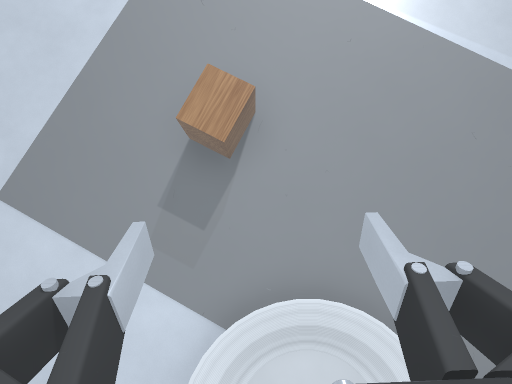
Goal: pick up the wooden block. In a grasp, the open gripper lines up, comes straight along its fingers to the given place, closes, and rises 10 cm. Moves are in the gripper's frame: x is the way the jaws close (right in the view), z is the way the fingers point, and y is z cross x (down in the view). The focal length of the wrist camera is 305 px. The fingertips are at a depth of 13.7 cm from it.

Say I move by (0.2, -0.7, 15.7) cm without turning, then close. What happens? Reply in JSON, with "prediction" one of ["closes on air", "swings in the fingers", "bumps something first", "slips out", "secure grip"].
{"prediction": "bumps something first"}

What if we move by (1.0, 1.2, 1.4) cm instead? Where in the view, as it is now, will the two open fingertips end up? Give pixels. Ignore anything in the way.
(181, 238) and (368, 231)

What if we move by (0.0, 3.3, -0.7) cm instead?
(160, 300) and (356, 292)

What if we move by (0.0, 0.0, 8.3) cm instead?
(183, 159) and (322, 154)

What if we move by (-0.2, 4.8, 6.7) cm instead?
(186, 229) and (318, 224)
